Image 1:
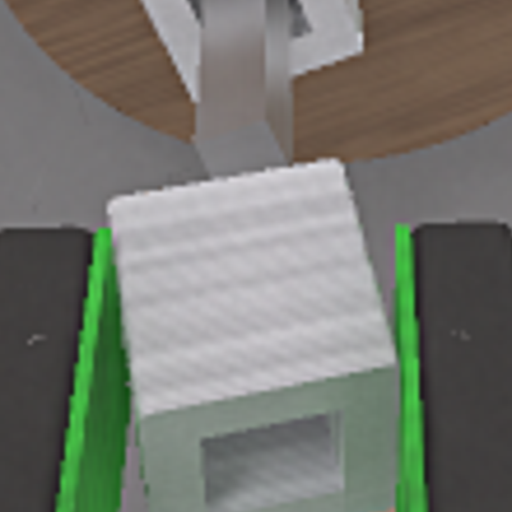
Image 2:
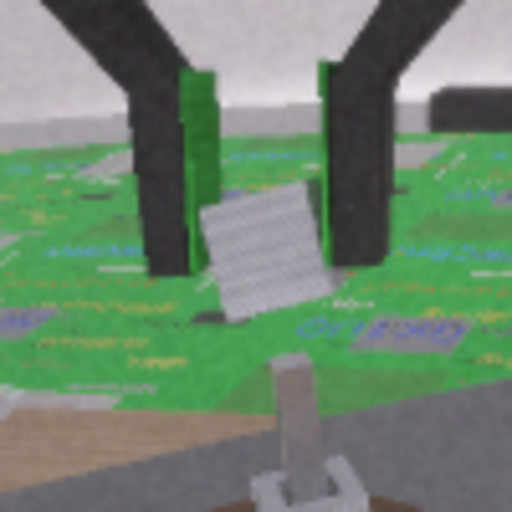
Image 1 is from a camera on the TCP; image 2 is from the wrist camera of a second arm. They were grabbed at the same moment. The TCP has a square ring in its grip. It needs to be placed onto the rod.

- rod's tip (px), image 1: [244, 161]
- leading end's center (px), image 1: [229, 251]
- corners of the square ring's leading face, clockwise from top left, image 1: [105, 196], [341, 154], [340, 301], [123, 343]
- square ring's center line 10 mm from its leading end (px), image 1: [252, 358]
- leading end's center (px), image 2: [289, 301]
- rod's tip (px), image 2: [289, 361]
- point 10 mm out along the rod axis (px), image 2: [282, 306]
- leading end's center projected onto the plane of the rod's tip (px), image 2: [296, 358]
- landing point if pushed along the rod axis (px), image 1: [231, 170]
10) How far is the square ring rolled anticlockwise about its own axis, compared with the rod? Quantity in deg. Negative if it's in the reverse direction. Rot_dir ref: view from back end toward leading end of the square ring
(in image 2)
-19.5
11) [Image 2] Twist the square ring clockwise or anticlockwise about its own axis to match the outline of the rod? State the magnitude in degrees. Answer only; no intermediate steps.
anticlockwise, 19.5 deg
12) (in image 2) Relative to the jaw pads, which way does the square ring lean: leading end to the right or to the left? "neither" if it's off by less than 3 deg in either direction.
right
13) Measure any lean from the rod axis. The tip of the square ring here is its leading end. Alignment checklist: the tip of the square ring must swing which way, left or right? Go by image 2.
left
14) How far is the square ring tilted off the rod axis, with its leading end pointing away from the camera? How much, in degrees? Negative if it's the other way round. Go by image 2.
-14.1
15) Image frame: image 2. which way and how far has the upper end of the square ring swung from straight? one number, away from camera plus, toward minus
+14.1°
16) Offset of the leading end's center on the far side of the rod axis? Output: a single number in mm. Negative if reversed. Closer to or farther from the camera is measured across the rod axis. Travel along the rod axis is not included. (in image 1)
0.9
